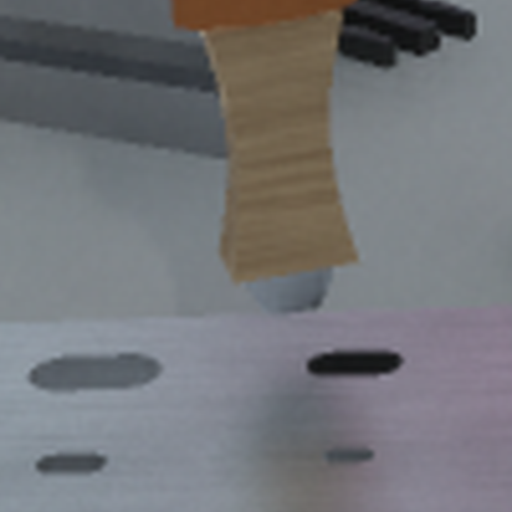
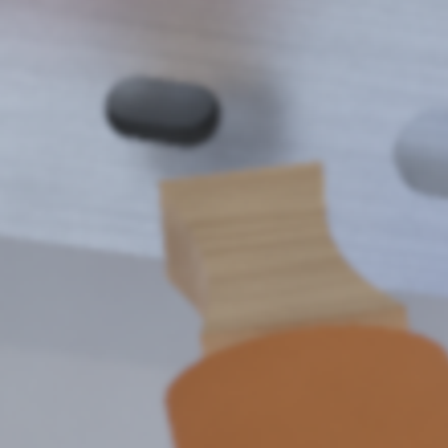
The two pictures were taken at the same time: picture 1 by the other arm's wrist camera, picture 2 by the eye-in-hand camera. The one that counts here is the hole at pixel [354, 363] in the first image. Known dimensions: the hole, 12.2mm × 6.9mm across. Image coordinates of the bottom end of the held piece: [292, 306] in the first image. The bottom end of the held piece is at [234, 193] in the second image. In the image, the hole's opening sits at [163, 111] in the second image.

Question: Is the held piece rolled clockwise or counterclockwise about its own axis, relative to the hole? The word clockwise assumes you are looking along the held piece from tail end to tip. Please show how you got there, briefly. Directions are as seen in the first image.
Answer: Across its tip, its midline runs from [263, 311] to [321, 301]
Matched to the hole, that would run from [263, 307] to [322, 304]
So it's rolled about 15° counterclockwise
So: Counterclockwise
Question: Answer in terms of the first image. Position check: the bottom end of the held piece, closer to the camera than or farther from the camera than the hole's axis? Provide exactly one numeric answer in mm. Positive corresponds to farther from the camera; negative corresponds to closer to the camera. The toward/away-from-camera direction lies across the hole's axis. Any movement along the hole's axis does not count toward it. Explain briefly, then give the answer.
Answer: The first image: tip at [292, 306], hole at [354, 363]
The second image: tip at [234, 193], hole at [163, 111]
Let g be the gap along the axis, d the offset away from the first image's camera, and s the offset to the right in the first image
s ≈ -7.3 mm
In the first image it looks 7.6 mm out along the axis: 0.9 g + 0.44 d + 0.01 s = 7.6
In the second image it looks 9.4 mm out along the axis: 0.35 g + 0.88 d - 0.32 s = 9.4
Solving: g = 5.7 mm, d = 5.8 mm
So: 5.8
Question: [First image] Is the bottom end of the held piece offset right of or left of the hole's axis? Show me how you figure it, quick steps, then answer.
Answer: Tip at [292, 306], hole at [354, 363]
Gap along the axis ≈ 5.6 mm
Pushed straight in, it lands at [295, 346]
Its miss has a component of 57.9 px left
Scale that way ≈ 7.95 px/mm
Offset = 57.9 / 7.95 = 7.3 mm
So: Left
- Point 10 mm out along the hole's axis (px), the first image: [350, 289]
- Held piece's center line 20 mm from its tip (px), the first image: [279, 155]
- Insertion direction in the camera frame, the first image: [0.07, 0.82, 0.57]
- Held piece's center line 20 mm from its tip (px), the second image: [269, 280]
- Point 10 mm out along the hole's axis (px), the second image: [171, 148]
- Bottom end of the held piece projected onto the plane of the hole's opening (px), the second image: [227, 171]
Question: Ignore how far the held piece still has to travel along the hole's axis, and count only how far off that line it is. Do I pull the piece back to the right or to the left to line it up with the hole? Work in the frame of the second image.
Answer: left
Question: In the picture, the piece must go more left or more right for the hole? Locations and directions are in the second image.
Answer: More left
